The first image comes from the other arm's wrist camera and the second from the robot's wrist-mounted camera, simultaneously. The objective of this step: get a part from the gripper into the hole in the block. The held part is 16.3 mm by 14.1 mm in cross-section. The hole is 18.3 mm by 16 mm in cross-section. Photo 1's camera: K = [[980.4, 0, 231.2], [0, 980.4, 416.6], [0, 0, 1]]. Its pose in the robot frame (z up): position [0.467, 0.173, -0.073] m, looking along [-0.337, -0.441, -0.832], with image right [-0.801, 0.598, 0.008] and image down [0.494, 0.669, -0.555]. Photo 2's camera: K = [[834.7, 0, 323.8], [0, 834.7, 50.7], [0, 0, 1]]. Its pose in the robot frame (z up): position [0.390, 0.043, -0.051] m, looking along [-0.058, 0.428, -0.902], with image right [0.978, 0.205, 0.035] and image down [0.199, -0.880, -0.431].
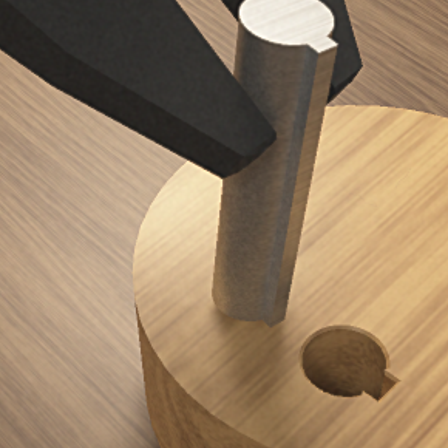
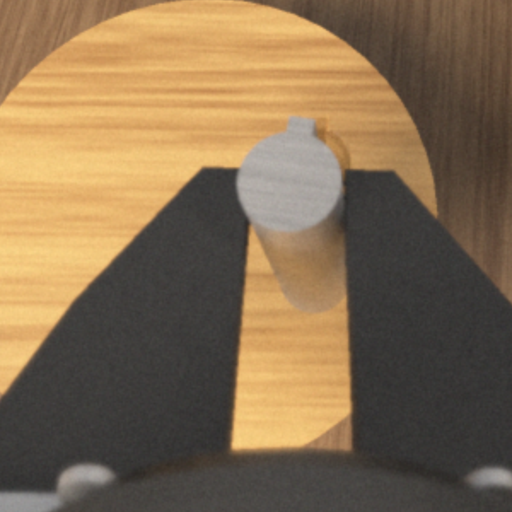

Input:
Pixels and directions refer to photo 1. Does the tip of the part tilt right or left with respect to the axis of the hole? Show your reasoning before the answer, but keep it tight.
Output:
Tip at (247, 294)
50 mm back along its center line: (278, 73)
If it were straight, that would be at (254, 80)
The difference has a component of 23.4 px right
At about 6.45 px/mm, that's 23.4 / 6.45 = 3.6 mm
Its back end leans asin(3.6 / 50) = 4° that way, so its tip points left
So: left
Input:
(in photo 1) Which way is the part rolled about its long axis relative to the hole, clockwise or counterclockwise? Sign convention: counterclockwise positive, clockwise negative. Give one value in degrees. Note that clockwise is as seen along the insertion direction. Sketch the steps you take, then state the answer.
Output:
Across its tip, its midline runs from (219, 309) to (274, 280)
Matched to the hole, that would run from (223, 312) to (270, 276)
So it's rolled about 10° clockwise
So: -10
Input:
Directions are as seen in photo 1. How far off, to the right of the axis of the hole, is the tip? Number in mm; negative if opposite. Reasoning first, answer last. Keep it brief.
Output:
Tip at (247, 294), hole at (344, 360)
Gap along the axis ≈ 0.8 mm
Pushed straight in, it lands at (247, 297)
Its miss has a component of 102.8 px left
Scale that way ≈ 5.19 px/mm
Offset = 102.8 / 5.19 = 19.8 mm
So: -19.8
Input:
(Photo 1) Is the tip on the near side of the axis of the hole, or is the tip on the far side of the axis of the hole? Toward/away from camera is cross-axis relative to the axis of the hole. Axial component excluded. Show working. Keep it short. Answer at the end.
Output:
Photo 1: tip at (247, 294), hole at (344, 360)
Photo 2: tip at (314, 276), hole at (313, 162)
Let g be the gap along the axis, d the offset away from photo 1's camera, and s the offset to the right in photo 1
s ≈ -19.8 mm
In photo 1 it looks 9.7 mm out along the axis: 0.61 g + 0.79 d + 0.07 s = 9.7
In photo 2 it looks -22.4 mm out along the axis: 0.31 g - 0.6 d + 0.74 s = -22.4
Solving: g = 0.9 mm, d = 13.4 mm
So: far side
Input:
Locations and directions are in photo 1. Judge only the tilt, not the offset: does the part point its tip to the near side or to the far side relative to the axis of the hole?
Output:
near side
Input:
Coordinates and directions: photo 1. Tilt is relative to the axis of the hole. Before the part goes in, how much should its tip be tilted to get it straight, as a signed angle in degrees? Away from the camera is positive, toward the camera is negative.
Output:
+3°
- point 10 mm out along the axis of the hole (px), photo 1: (350, 326)
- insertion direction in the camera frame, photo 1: [-0.01, 0.55, 0.83]
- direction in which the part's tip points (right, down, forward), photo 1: [-0.09, 0.59, 0.81]
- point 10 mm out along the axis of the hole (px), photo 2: (314, 146)
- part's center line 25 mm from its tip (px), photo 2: (306, 245)
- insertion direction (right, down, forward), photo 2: [-0.03, 0.43, 0.90]
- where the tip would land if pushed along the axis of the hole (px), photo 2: (314, 277)
